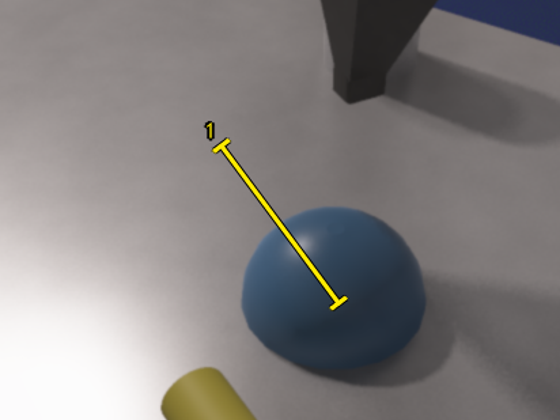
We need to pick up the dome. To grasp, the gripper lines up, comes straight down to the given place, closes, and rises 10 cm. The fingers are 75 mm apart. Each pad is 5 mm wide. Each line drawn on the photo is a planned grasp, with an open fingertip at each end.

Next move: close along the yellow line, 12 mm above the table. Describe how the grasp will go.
A finger hits the dome on the way in.
